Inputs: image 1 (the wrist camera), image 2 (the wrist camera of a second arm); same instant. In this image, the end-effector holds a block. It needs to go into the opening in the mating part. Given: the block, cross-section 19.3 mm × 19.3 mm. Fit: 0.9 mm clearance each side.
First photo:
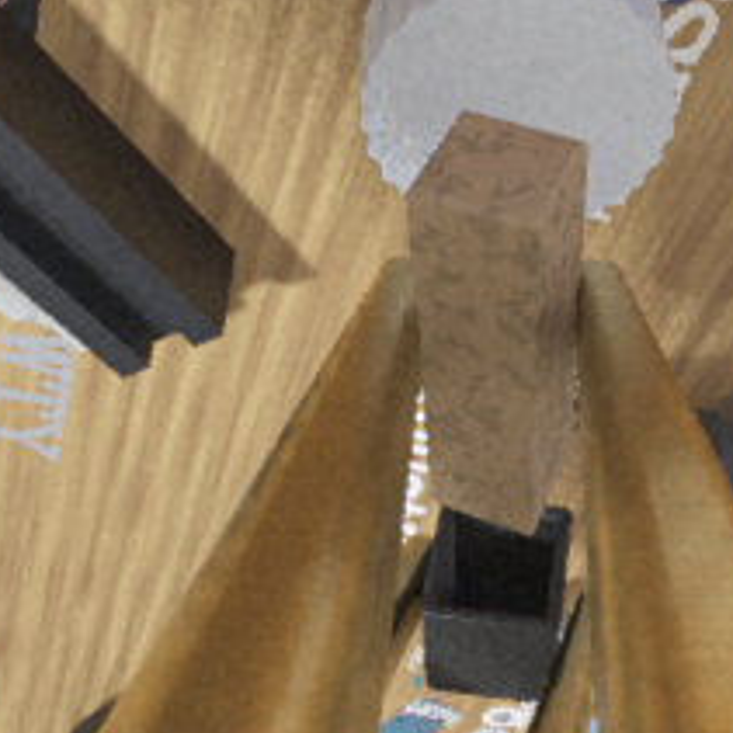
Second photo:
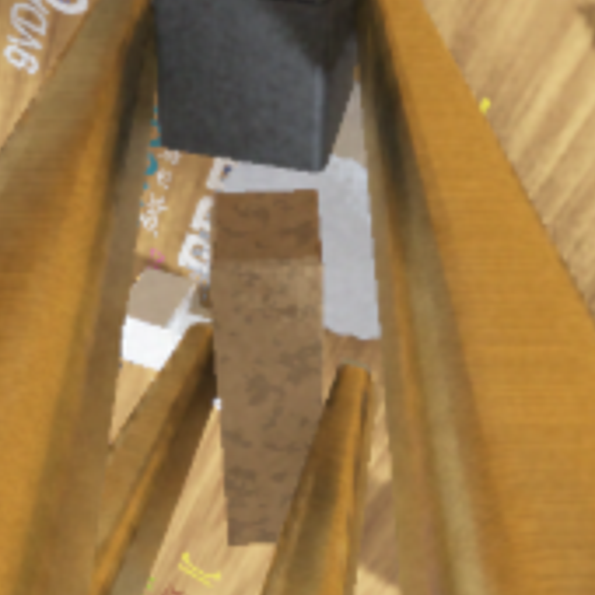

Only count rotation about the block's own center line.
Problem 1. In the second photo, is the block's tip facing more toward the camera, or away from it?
toward
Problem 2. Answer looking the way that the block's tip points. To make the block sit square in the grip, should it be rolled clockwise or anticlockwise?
anticlockwise
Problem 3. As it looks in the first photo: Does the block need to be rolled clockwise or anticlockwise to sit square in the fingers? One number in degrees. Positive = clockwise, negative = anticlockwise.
-22
